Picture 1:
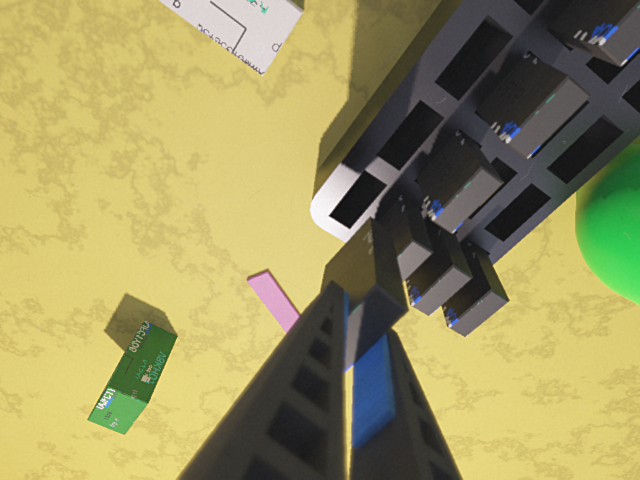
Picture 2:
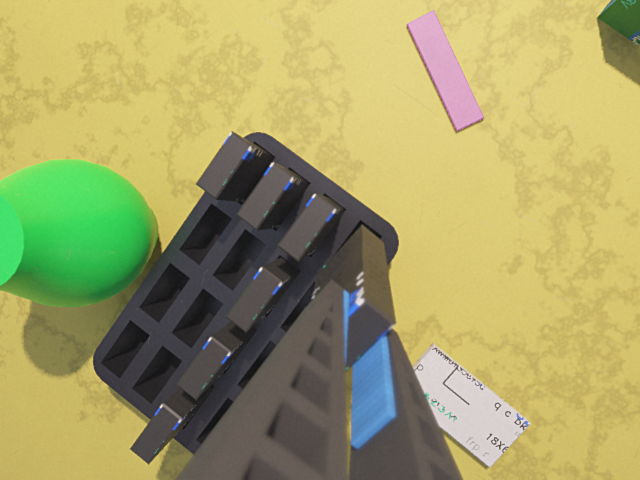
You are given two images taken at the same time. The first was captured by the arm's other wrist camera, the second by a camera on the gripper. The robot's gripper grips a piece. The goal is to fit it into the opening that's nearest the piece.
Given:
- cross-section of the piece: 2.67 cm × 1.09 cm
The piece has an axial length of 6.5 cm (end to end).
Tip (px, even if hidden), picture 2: [350, 257]
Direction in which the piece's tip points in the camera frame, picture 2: [0.09, -0.31, 0.95]
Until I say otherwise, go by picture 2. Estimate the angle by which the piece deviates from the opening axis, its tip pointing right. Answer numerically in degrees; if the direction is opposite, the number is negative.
-1.8
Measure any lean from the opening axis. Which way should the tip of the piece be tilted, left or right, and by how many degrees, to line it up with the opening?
Right, 1.8 degrees
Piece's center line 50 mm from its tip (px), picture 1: [356, 307]
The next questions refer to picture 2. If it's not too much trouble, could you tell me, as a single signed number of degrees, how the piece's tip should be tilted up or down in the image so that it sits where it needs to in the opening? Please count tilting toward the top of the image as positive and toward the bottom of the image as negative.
-14.7°
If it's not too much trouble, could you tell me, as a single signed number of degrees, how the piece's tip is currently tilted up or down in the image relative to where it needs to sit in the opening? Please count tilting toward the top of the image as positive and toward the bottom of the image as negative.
+14.7°
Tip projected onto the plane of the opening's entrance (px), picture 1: [355, 202]
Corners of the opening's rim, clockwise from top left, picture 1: [364, 169], [387, 185], [349, 229], [327, 216]
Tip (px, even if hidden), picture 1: [357, 249]
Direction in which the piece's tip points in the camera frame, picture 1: [0.09, -0.31, 0.95]
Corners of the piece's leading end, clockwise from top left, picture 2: [362, 226], [380, 242], [338, 287], [320, 272]
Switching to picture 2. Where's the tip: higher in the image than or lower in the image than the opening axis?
Higher
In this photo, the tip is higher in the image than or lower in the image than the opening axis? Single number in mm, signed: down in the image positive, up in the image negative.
-1.0
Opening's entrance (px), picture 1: [356, 201]
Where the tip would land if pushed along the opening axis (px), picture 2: [354, 250]
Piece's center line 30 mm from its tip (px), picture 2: [348, 289]
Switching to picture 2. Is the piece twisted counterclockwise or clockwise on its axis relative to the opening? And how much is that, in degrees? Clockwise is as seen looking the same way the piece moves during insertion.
Clockwise, 4.7°
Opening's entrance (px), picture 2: [353, 252]
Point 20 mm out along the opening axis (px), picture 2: [351, 255]
